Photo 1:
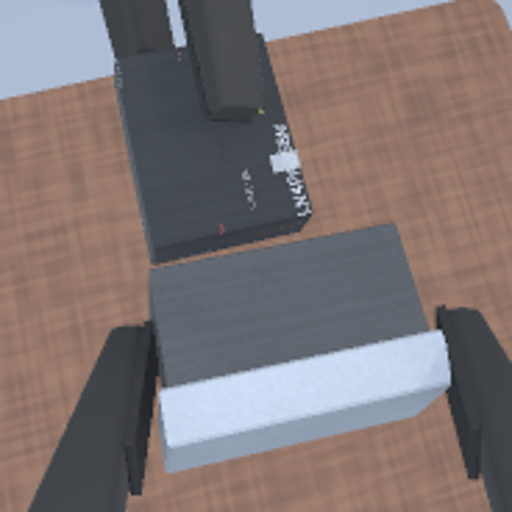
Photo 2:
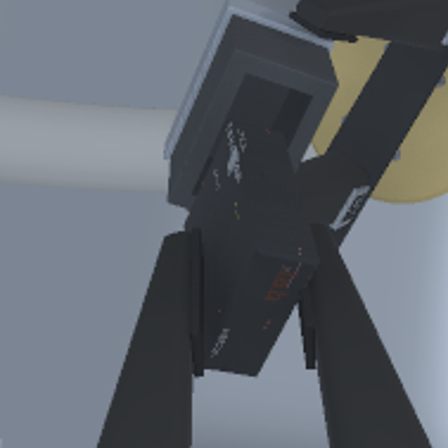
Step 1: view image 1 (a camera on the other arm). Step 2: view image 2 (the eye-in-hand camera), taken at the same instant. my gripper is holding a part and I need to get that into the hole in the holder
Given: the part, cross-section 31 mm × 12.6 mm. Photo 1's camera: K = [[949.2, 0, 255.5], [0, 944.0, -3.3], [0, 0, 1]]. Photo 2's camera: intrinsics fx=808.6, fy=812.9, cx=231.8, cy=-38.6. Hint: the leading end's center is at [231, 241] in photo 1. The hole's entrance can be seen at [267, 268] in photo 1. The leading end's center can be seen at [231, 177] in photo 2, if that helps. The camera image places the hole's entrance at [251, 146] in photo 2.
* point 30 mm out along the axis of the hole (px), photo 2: [258, 229]
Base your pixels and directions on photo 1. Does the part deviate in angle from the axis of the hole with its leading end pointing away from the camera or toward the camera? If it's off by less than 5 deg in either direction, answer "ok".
away
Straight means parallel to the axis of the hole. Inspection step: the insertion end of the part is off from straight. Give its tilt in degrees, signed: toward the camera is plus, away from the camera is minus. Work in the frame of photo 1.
-7°
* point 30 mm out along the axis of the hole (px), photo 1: [234, 125]
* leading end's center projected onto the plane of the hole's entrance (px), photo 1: [239, 278]
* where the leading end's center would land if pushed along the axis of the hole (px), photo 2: [231, 159]
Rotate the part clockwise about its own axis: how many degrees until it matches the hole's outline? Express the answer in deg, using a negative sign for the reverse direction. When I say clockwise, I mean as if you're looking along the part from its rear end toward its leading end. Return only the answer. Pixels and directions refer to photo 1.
+1
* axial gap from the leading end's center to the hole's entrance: 7.3 mm
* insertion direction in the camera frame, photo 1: [0.22, 0.82, -0.53]
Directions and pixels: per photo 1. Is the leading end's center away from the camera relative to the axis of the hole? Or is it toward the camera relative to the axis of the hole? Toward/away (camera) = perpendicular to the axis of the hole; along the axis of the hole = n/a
away
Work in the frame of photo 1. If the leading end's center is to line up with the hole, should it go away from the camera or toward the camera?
toward
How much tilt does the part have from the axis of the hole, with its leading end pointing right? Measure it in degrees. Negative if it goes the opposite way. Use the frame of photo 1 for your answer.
+1
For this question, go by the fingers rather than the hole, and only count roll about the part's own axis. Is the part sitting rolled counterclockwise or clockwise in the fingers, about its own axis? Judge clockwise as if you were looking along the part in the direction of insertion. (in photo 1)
clockwise
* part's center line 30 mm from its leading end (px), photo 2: [250, 277]
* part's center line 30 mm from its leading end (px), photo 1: [197, 98]
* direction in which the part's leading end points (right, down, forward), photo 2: [-0.12, -0.42, 0.90]
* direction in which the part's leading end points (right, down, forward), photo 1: [0.25, 0.87, -0.42]
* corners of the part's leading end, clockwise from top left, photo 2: [232, 120], [278, 132], [231, 230], [187, 220]
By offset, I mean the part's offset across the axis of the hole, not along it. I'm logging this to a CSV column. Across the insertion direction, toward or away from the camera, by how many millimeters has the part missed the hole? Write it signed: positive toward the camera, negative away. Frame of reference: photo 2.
-3.2
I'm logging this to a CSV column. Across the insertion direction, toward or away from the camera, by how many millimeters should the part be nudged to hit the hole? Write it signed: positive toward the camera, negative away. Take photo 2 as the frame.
3.2
